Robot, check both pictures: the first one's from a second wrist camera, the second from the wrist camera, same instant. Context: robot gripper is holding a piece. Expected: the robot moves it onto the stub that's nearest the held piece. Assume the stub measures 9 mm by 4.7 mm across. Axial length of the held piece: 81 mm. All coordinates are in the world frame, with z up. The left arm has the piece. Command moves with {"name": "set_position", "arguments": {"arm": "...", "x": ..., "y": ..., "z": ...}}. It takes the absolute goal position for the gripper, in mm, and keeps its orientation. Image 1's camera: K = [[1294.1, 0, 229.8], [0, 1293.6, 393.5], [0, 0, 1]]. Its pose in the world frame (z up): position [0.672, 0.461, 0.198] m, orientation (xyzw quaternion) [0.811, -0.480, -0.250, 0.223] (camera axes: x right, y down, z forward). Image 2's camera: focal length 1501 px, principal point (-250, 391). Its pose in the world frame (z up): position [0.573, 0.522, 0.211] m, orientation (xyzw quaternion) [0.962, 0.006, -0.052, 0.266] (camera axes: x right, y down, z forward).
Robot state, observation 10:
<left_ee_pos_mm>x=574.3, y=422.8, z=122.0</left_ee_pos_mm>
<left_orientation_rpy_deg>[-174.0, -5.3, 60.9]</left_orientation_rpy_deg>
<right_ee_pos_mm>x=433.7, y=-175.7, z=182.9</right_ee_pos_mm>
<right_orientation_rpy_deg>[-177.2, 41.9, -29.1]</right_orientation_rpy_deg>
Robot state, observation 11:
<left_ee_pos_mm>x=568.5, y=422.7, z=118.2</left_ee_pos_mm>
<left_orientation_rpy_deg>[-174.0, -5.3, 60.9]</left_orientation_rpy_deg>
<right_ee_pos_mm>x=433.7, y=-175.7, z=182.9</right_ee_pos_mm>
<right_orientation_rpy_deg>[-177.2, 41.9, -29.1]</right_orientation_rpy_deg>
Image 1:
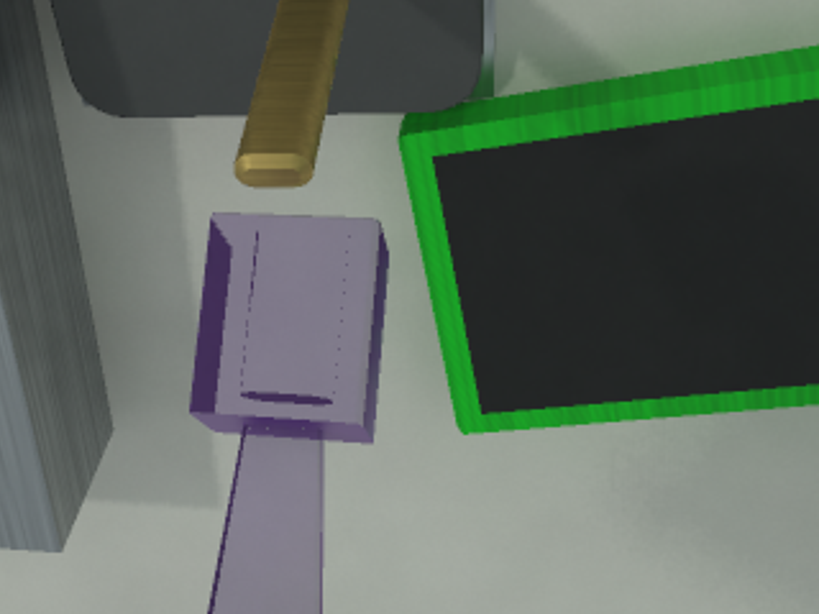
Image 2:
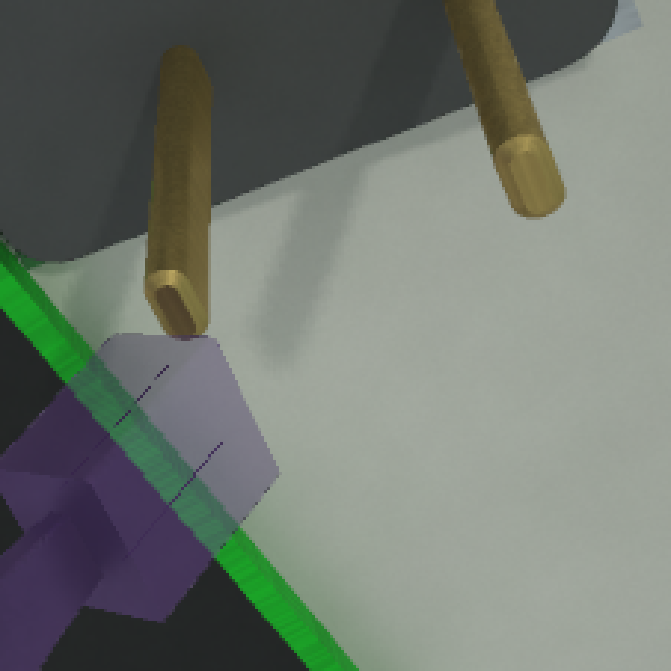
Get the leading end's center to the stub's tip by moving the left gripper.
{"name": "set_position", "arguments": {"arm": "left", "x": 567.3, "y": 427.6, "z": 108.5}}
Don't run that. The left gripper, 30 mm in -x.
{"name": "set_position", "arguments": {"arm": "left", "x": 538.5, "y": 422.7, "z": 118.2}}
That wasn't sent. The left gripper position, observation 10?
x=574.3, y=422.8, z=122.0
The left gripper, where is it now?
x=568.5, y=422.7, z=118.2
